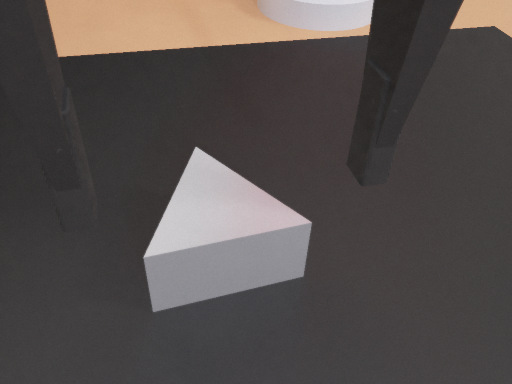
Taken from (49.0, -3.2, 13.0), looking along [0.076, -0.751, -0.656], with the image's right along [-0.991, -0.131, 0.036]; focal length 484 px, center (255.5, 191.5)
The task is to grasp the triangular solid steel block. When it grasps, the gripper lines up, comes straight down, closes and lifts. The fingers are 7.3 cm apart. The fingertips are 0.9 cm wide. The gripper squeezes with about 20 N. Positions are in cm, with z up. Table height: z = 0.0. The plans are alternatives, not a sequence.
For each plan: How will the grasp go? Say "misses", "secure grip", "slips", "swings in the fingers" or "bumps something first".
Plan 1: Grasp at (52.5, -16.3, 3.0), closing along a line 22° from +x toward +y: misses
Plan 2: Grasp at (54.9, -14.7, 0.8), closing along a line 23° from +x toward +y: bumps something first
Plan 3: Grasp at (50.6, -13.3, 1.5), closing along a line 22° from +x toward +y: secure grip
